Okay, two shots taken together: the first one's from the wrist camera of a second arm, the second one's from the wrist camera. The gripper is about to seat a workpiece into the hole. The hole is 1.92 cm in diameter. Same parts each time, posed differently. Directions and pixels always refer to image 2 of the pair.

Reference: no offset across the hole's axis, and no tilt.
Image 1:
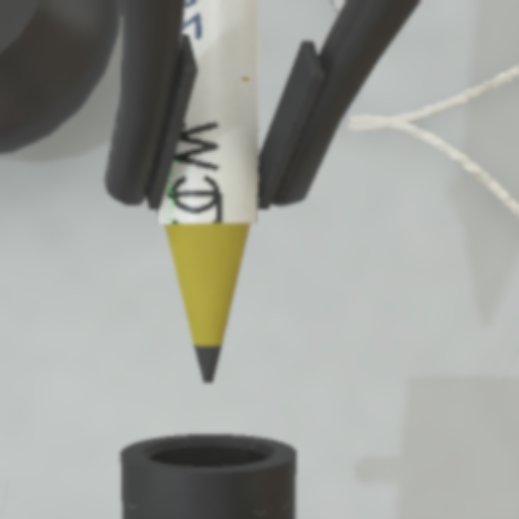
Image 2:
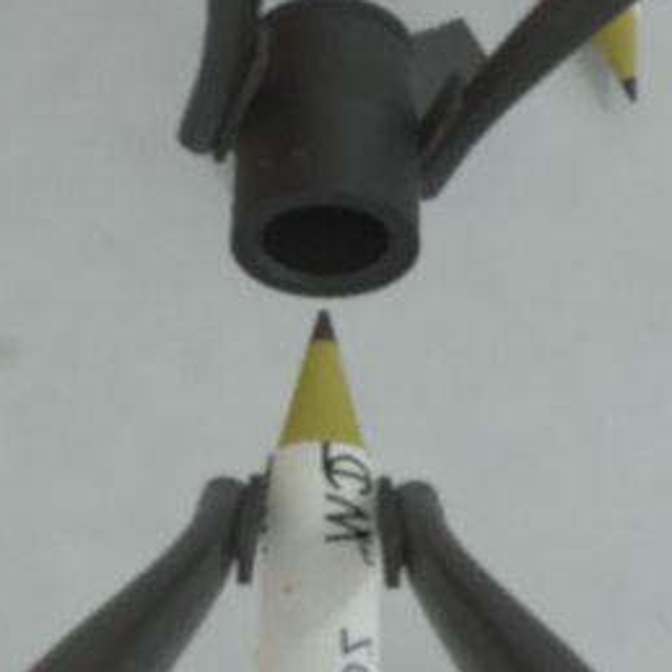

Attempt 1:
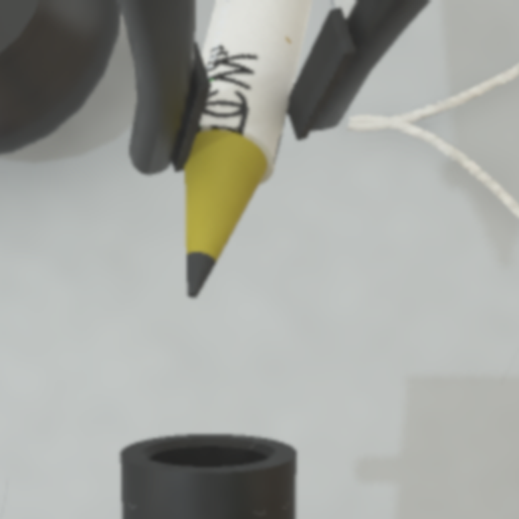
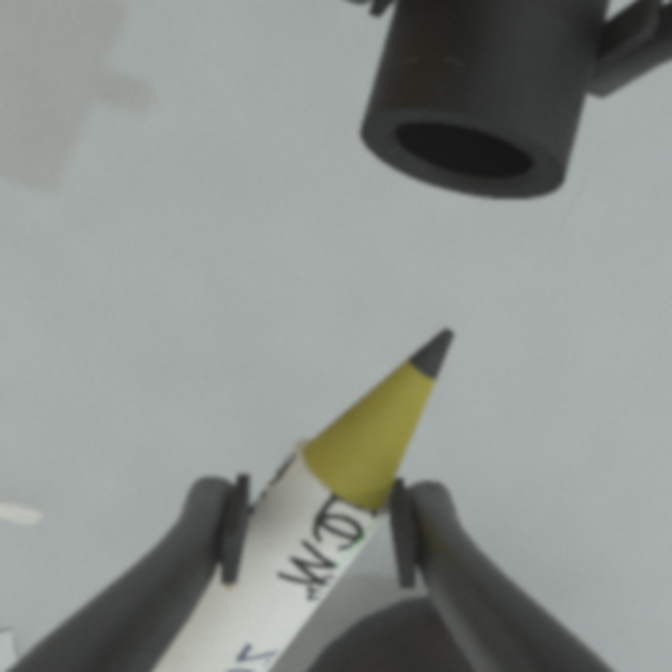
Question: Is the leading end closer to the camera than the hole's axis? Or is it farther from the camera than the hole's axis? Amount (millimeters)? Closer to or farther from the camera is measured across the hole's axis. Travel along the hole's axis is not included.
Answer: Closer, 6.7 mm

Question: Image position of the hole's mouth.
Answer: (461,157)

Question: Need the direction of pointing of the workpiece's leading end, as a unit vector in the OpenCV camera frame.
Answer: [0.54, -0.77, -0.34]
